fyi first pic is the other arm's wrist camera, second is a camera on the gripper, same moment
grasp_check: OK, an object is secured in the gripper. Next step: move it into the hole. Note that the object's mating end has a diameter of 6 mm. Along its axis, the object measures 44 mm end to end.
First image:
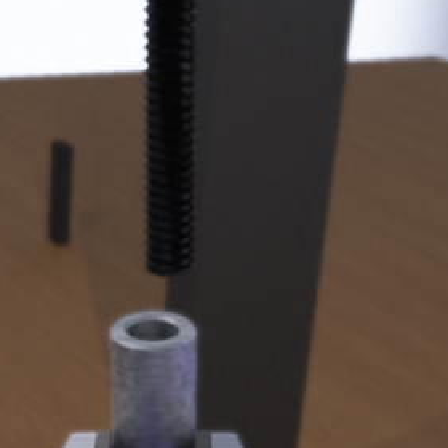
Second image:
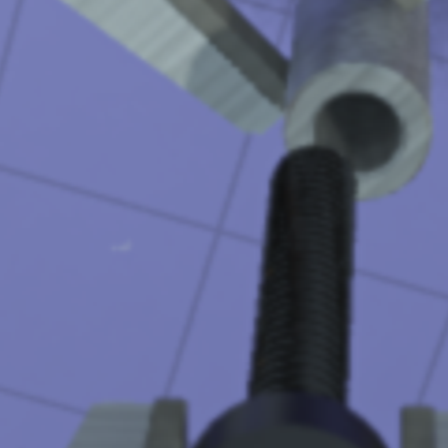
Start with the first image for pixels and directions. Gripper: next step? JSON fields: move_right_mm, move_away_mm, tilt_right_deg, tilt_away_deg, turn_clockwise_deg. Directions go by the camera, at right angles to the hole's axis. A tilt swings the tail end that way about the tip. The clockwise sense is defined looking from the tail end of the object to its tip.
{"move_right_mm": -2.0, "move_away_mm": 2.0, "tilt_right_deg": 0, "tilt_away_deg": 0, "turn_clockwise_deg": 0}
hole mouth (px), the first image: (153, 327)
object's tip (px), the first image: (169, 268)
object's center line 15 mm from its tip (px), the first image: (169, 144)
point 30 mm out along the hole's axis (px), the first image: (151, 83)
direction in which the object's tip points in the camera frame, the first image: [-0.01, 0.92, 0.38]
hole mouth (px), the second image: (357, 134)
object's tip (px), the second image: (313, 182)
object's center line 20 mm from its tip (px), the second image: (303, 317)
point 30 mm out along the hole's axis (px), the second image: (350, 328)
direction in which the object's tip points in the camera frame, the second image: [0.00, -0.35, 0.94]
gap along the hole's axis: 8.6 mm
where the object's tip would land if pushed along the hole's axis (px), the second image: (317, 133)
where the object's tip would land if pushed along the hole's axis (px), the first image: (169, 335)
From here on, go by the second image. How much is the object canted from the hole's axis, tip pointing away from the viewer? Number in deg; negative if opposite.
0
